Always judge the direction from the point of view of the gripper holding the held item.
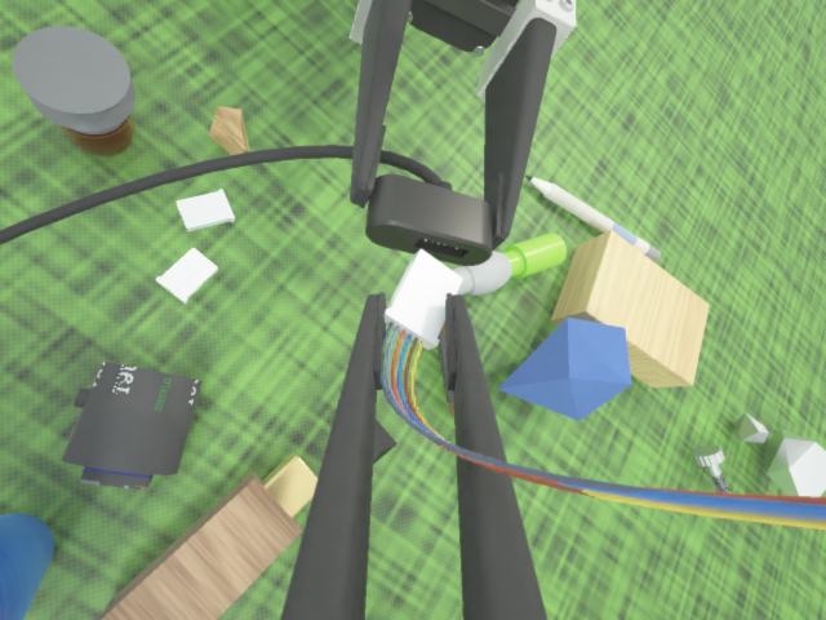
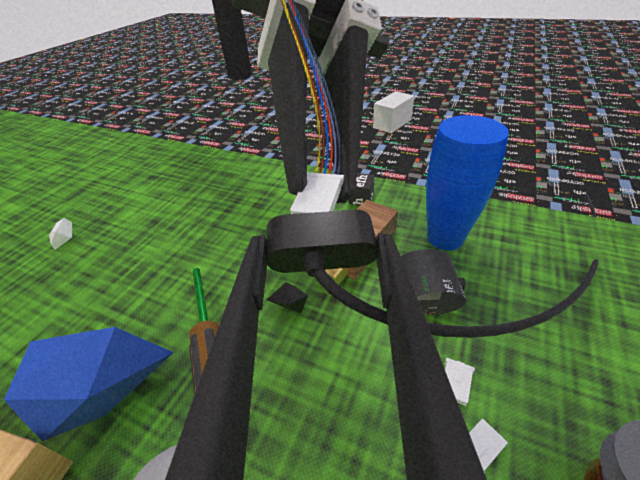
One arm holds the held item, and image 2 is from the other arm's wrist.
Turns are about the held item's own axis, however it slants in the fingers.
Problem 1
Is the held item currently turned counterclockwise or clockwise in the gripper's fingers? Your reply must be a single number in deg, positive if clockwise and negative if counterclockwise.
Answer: 29
